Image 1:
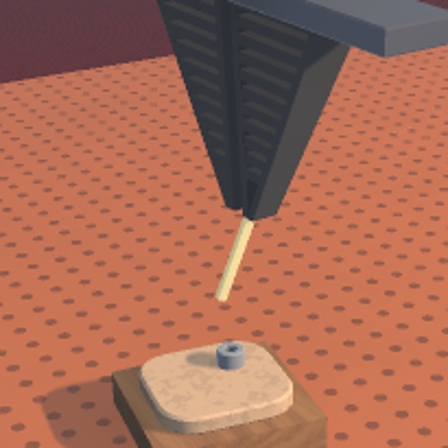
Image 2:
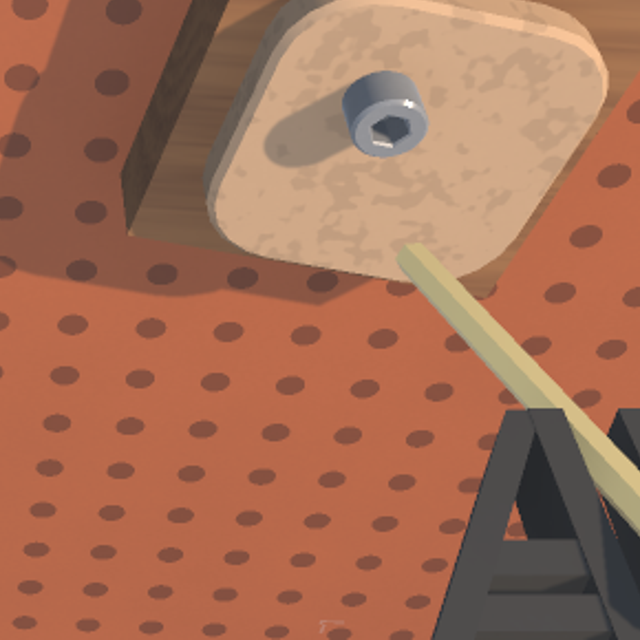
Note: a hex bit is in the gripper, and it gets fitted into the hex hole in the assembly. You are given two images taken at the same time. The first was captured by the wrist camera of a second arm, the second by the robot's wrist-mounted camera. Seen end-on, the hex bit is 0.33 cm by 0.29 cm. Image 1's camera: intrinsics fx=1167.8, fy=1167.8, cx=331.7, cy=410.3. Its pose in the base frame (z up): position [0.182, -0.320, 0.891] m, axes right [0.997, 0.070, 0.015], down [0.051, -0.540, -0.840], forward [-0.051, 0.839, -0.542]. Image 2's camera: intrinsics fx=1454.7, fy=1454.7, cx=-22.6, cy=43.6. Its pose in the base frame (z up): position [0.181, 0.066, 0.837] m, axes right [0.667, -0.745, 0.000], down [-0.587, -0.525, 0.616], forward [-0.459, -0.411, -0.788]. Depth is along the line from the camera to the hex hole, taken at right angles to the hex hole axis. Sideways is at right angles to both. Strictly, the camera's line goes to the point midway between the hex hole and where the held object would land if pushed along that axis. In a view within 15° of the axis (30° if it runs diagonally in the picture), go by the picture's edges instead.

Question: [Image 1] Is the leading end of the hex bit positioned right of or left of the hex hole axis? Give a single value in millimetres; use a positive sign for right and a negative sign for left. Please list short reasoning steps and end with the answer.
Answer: Tip at (220, 298), hex hole at (230, 348)
Gap along the axis ≈ 15.9 mm
Pushed straight in, it lands at (222, 348)
Its miss has a component of 7.8 px left
Scale that way ≈ 3.51 px/mm
Offset = 7.8 / 3.51 = 2.2 mm
Final answer: -2.2

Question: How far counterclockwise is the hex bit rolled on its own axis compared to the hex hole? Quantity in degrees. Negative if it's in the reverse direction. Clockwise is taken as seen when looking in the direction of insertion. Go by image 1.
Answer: 14

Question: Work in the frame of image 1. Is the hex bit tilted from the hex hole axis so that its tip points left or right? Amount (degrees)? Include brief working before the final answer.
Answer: Tip at (220, 298)
20 mm back along its center line: (243, 235)
If it were straight, that would be at (217, 232)
The difference has a component of 25.5 px right
At about 3.72 px/mm, that's 25.5 / 3.72 = 6.9 mm
Its rear end leans asin(6.9 / 20) = 20° that way, so its tip points left
Final answer: Left, 20°

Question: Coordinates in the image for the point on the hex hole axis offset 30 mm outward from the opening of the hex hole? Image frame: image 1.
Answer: (226, 252)

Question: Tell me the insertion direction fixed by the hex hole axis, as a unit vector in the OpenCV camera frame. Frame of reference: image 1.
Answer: [-0.02, 0.84, 0.54]

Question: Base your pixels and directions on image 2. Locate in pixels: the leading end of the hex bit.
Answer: (410, 255)

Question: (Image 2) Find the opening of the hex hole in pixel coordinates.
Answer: (390, 131)

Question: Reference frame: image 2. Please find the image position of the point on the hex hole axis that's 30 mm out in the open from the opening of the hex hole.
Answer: (467, 359)

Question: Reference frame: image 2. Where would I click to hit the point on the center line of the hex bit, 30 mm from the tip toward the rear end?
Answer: (583, 442)

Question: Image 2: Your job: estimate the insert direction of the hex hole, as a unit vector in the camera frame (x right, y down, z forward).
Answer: [0.00, -0.62, 0.79]

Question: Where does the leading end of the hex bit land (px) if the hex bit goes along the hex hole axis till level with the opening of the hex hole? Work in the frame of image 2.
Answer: (374, 144)

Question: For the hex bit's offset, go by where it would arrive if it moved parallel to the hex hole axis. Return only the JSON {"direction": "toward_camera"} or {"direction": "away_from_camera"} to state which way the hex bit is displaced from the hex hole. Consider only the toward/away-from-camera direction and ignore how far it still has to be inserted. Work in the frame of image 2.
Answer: {"direction": "away_from_camera"}

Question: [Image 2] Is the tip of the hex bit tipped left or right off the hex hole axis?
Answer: Left

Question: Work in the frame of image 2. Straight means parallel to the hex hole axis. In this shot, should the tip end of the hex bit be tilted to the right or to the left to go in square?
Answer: It should be tilted to the right.
